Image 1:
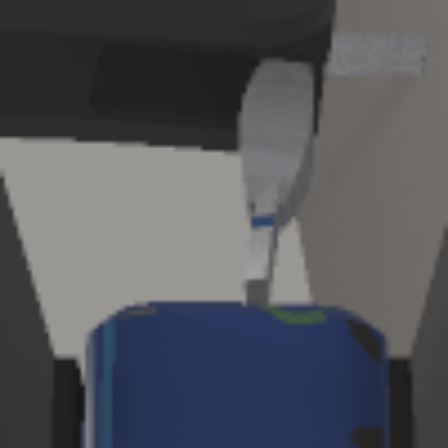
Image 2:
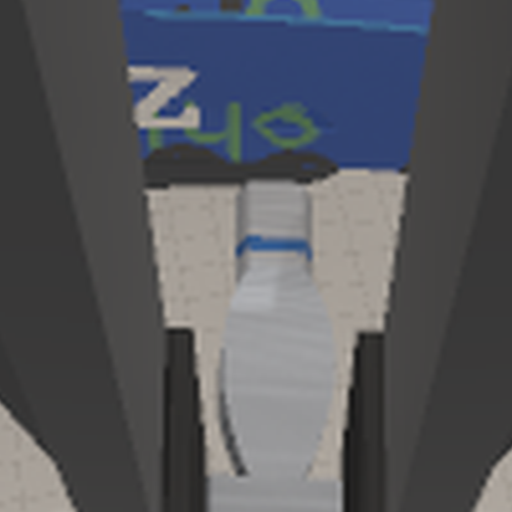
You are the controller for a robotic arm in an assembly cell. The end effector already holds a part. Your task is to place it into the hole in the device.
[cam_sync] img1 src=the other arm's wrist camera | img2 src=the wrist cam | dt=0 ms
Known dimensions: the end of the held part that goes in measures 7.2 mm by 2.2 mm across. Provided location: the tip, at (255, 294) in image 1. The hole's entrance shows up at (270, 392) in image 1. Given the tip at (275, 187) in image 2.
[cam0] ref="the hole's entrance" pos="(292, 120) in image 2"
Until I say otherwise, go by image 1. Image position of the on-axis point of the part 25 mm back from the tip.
(282, 107)
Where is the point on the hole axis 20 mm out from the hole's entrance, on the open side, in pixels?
(268, 219)
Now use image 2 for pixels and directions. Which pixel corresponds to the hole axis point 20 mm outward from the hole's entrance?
(277, 272)
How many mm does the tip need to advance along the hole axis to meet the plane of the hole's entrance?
10.6 mm
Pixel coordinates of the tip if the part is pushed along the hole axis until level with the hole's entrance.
(283, 110)
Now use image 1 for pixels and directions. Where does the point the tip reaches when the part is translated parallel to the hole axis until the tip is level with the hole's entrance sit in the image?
(256, 389)
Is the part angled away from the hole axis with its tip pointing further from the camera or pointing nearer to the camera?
nearer
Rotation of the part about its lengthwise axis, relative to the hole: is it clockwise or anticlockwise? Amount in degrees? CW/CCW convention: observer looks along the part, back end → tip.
clockwise, 5°
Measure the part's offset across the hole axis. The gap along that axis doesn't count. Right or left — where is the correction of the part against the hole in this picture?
Right
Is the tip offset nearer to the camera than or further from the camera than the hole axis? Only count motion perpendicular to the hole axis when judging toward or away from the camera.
nearer
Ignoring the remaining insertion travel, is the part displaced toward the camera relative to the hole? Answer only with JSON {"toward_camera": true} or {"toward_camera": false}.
{"toward_camera": true}
